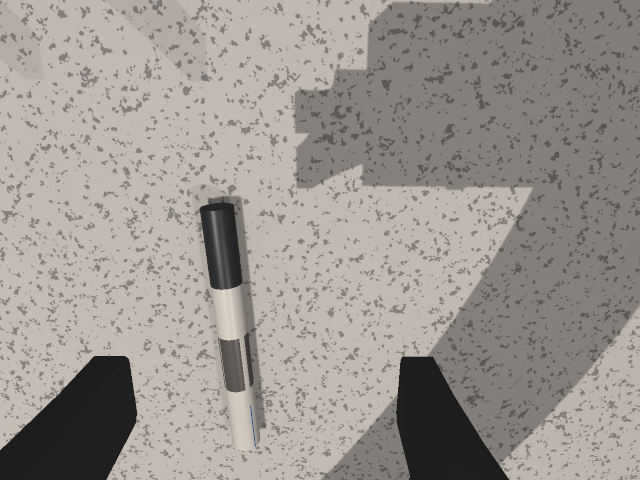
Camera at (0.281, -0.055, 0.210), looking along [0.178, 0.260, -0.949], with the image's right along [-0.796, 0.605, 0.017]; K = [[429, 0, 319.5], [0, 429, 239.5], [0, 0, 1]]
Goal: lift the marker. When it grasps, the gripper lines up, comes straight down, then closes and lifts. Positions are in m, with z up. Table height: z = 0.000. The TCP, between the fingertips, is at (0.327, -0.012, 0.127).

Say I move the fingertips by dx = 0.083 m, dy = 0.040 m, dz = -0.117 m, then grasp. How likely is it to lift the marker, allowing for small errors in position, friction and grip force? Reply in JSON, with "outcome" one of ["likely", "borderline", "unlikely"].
{"outcome": "borderline"}

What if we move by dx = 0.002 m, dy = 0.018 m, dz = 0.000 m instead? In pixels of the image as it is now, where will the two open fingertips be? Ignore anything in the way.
(183, 442) and (434, 441)

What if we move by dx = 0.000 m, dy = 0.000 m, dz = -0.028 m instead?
(171, 324) and (380, 325)

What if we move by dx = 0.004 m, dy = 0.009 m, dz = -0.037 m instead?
(192, 337) and (382, 338)

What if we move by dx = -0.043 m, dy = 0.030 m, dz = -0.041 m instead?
(350, 294) and (538, 295)

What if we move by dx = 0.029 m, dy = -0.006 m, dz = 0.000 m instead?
(26, 436) and (282, 435)

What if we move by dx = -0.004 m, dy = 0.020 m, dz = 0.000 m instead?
(205, 433) and (458, 433)

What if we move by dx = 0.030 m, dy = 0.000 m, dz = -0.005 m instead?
(53, 437) and (294, 436)
